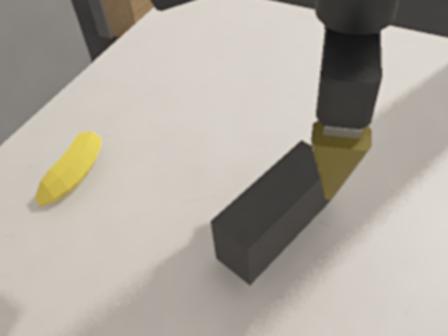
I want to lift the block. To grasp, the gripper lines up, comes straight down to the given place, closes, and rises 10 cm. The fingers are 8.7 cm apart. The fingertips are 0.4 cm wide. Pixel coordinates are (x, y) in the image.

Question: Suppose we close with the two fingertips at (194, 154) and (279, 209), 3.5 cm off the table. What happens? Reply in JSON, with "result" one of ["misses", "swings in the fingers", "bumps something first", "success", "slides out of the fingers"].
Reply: {"result": "bumps something first"}
